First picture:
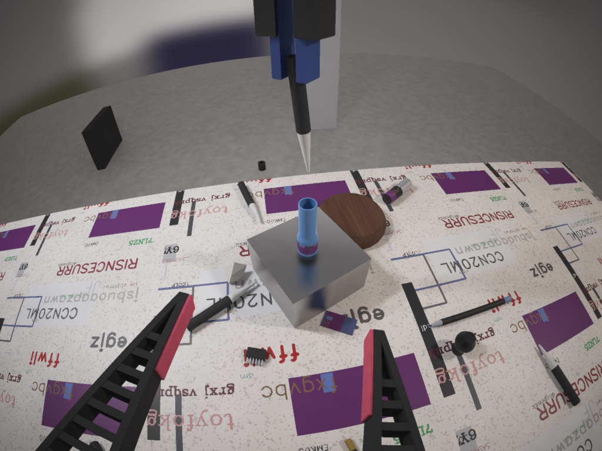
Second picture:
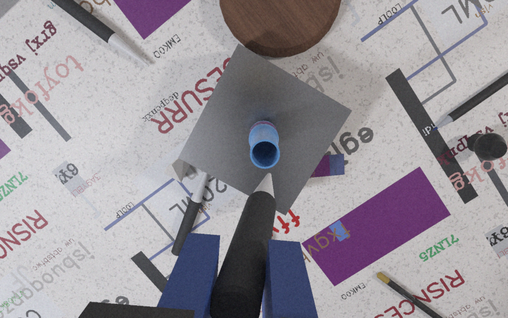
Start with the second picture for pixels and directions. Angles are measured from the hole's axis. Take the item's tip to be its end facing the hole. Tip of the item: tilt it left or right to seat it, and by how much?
Left by 6°
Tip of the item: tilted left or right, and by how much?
Right by 6°
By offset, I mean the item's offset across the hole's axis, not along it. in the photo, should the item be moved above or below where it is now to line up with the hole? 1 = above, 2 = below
1
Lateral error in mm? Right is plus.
1.6 mm
